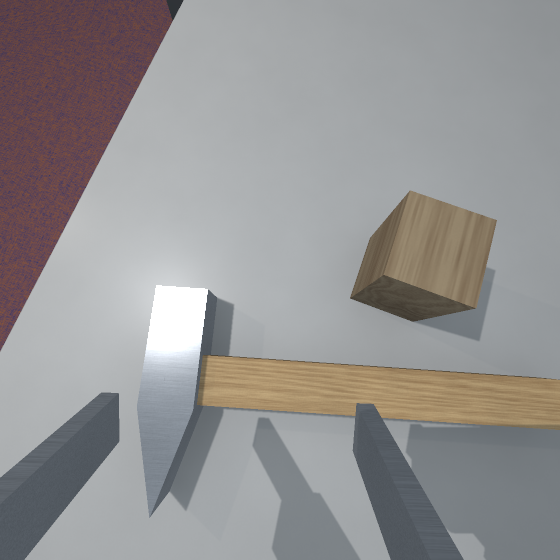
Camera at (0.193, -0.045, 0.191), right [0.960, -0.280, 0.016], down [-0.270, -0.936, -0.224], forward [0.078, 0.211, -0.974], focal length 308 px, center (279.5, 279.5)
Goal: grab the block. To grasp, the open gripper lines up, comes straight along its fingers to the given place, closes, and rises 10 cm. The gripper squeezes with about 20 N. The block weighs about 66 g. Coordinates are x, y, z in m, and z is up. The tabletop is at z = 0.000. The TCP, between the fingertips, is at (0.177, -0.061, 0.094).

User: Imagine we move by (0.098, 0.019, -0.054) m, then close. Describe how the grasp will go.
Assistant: It's held firmly, and lifts cleanly.

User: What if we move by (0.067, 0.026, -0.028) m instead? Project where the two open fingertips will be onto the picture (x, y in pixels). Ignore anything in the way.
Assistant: (304, 287) and (468, 295)

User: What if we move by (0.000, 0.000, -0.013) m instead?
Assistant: (137, 408) and (343, 417)

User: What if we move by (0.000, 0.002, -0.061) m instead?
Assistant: (180, 386) and (321, 392)

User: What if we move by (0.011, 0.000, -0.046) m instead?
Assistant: (195, 387) and (351, 393)
